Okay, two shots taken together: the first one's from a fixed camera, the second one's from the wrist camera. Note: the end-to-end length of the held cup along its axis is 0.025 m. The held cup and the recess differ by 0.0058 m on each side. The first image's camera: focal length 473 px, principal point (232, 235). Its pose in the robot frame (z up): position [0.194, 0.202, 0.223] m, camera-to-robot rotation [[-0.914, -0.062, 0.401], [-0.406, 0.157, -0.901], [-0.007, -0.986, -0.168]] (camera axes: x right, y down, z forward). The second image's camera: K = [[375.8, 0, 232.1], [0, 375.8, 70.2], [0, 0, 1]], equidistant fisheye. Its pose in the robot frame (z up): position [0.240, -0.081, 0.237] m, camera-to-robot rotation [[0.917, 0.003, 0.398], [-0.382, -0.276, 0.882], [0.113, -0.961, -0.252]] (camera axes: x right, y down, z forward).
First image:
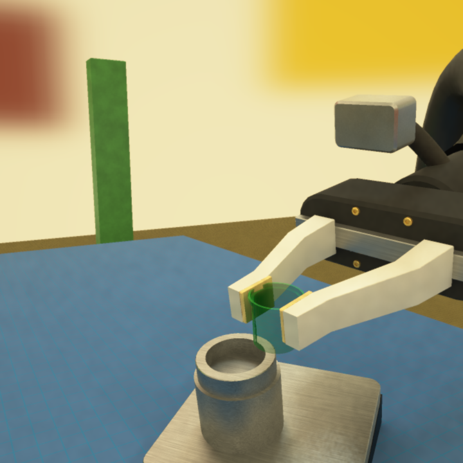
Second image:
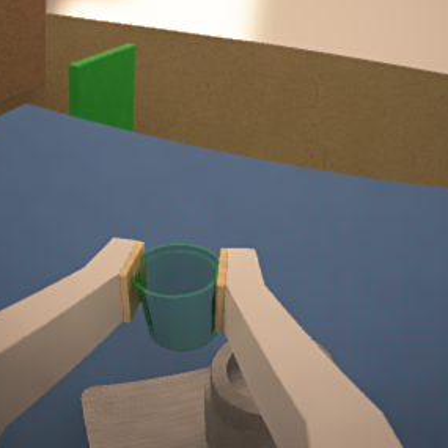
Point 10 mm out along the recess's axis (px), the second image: (277, 351)
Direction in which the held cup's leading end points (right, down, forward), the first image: [0.02, 0.93, 0.36]
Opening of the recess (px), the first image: (235, 354)
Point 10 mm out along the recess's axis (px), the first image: (233, 339)
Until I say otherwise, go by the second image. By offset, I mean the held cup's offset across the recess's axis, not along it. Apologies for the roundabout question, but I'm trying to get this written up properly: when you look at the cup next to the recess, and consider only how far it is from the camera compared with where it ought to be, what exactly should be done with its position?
Move it farther from the camera
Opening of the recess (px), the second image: (274, 368)
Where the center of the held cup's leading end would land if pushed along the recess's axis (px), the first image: (278, 376)
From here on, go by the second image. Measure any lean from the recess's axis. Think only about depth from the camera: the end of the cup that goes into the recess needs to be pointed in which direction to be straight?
Toward the camera
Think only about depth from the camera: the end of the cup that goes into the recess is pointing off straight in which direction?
Away from the camera
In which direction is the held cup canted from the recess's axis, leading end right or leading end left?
Right
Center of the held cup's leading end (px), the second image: (183, 327)
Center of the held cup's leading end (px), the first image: (275, 340)
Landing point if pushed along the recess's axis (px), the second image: (185, 368)
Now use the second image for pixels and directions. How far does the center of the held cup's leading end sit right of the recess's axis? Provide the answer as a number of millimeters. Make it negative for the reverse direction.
-31.0
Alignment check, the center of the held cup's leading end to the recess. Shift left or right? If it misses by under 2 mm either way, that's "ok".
Right
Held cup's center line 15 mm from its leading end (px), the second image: (179, 294)
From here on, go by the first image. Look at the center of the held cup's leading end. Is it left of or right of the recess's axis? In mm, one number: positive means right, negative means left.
21.7
